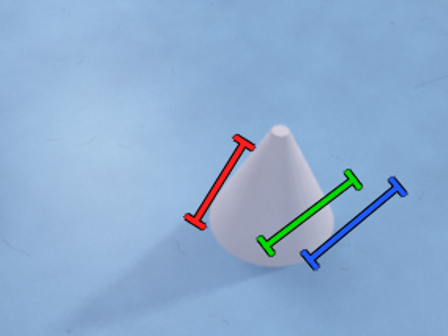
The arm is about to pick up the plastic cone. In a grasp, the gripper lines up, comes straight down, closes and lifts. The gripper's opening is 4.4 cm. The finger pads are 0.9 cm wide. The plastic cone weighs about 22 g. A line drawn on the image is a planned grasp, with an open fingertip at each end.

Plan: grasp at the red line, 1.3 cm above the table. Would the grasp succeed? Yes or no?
No
